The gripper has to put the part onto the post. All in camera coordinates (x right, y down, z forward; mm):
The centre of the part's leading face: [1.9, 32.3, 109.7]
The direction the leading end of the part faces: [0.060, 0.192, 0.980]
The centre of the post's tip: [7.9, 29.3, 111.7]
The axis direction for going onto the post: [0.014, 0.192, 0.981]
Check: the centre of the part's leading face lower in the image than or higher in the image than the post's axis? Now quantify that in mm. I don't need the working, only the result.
Lower, 3 mm

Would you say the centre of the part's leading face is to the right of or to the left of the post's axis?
Left

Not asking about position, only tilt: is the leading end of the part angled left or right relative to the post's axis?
Right
